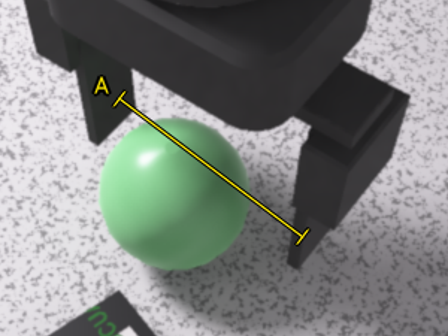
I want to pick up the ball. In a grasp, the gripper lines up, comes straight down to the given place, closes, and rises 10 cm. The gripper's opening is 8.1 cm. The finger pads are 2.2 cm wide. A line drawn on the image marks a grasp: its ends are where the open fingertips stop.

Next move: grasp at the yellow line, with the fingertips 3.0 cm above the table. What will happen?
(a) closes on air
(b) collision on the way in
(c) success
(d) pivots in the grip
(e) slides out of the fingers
c
